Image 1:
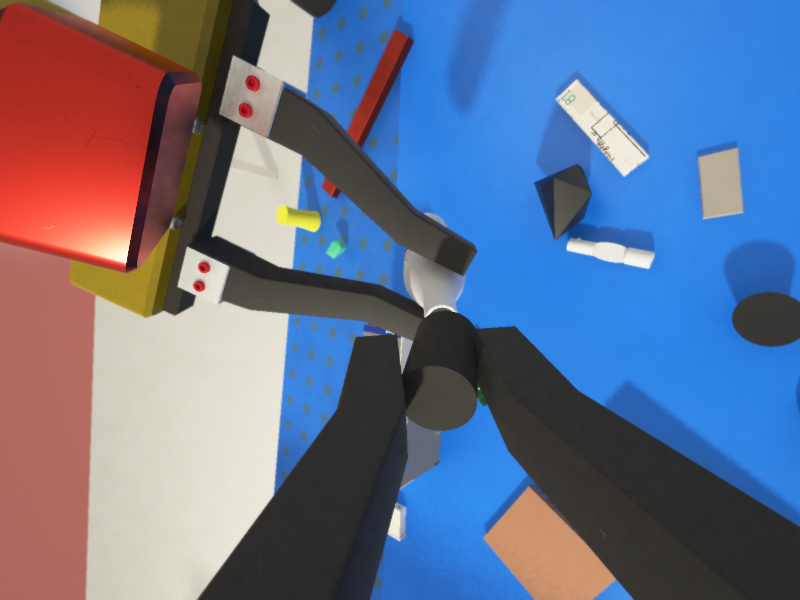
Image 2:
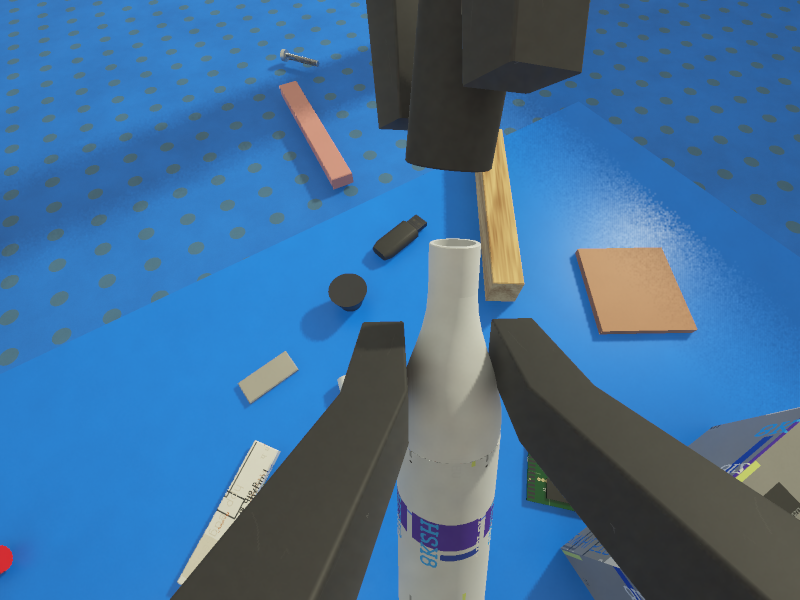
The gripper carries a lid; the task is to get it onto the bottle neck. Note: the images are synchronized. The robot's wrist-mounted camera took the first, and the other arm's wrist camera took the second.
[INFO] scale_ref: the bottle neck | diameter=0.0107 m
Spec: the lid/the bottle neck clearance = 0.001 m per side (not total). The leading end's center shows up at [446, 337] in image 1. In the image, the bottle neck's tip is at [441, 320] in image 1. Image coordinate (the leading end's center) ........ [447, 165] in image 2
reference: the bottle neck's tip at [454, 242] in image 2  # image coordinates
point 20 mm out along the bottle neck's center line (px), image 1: [447, 355]
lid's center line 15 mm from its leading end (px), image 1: [441, 370]
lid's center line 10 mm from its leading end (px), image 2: [455, 105]
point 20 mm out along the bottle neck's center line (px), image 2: [459, 137]
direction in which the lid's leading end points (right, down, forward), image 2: [-0.08, 0.88, 0.46]
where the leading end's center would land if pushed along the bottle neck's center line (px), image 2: [445, 243]
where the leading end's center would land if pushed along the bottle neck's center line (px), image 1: [442, 313]
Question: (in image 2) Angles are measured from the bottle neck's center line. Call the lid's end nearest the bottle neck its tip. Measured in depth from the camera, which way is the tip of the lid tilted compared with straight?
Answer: Away from the camera
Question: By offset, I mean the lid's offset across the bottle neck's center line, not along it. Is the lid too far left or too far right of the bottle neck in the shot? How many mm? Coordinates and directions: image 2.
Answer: Left, 1.9 mm
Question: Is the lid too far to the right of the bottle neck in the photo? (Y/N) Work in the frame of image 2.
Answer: N
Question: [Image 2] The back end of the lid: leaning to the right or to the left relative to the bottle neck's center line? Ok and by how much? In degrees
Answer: right, 6°
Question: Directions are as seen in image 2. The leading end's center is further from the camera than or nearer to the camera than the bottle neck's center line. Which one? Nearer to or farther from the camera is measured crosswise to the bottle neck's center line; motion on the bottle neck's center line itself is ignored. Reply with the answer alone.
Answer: nearer
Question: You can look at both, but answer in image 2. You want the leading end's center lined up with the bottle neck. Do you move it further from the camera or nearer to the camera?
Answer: further
